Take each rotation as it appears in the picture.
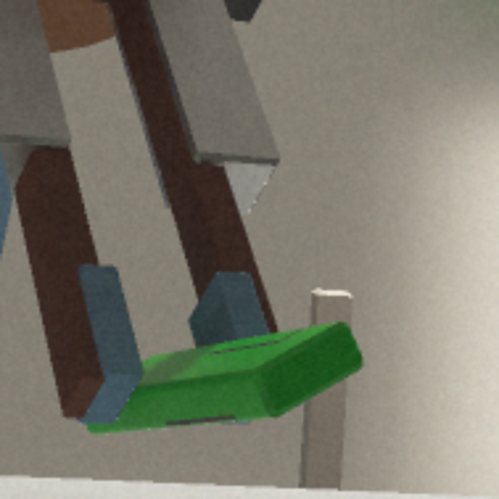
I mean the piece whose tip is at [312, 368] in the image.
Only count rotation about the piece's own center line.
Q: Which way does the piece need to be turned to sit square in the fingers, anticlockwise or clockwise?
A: Clockwise
